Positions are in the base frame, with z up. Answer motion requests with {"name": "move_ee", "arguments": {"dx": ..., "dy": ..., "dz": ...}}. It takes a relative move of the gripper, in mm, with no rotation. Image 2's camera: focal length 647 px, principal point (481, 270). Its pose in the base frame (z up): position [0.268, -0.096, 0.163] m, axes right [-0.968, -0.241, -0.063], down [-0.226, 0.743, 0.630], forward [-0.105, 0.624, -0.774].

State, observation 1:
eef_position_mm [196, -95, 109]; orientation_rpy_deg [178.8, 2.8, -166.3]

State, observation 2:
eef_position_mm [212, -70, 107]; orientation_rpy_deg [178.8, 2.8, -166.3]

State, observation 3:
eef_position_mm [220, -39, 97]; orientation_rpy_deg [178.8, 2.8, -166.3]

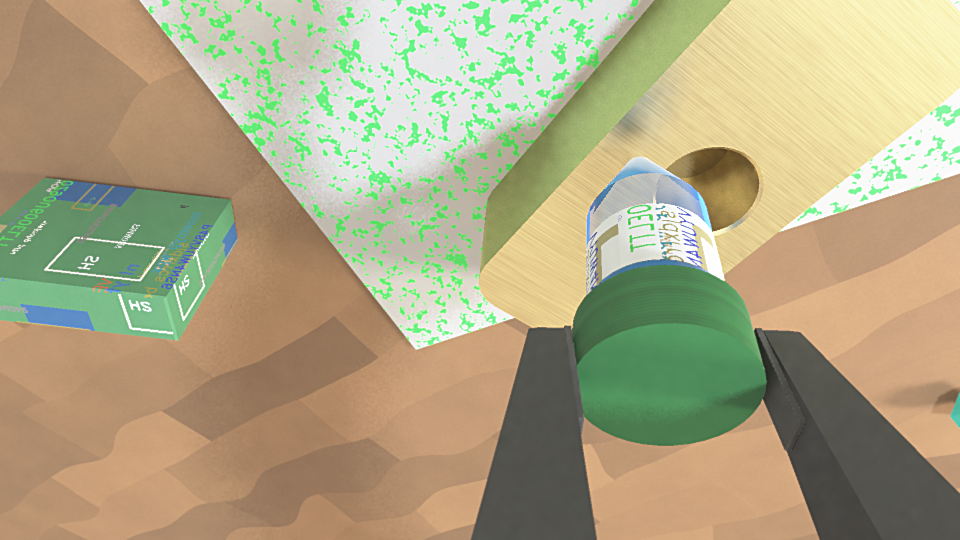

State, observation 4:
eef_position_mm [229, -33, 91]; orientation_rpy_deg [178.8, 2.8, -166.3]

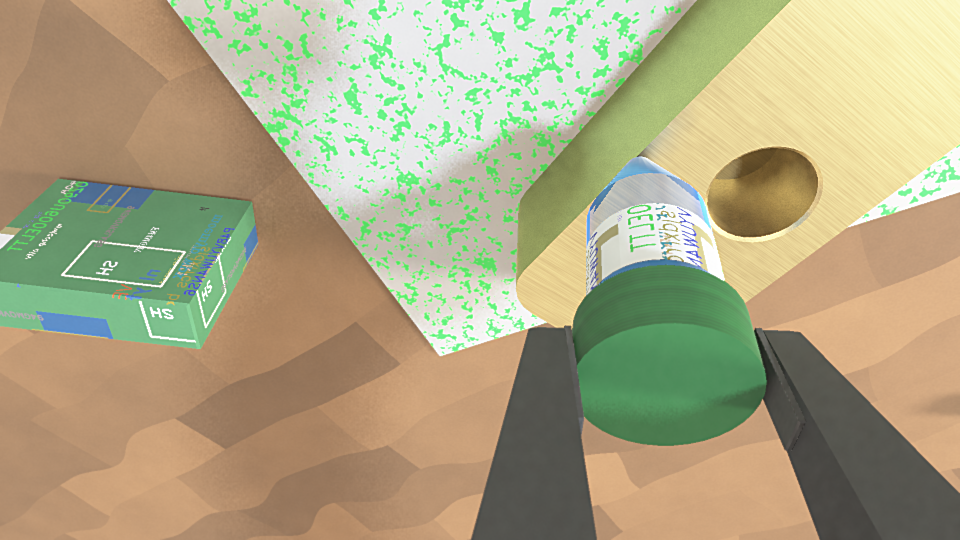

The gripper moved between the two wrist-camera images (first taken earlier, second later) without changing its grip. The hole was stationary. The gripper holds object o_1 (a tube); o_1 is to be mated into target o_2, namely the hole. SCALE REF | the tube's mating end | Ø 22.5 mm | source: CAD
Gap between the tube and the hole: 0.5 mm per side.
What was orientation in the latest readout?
[178.8, 2.8, -166.3]

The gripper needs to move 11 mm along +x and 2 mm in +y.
{"name": "move_ee", "arguments": {"dx": 11, "dy": 2, "dz": 0}}

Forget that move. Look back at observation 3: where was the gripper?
[220, -39, 97]
